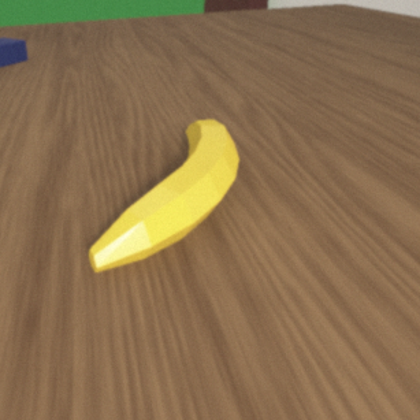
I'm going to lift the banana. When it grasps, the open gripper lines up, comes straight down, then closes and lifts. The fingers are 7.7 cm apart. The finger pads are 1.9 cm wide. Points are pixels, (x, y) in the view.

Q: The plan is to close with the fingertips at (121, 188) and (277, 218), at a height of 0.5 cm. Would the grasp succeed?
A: Yes.
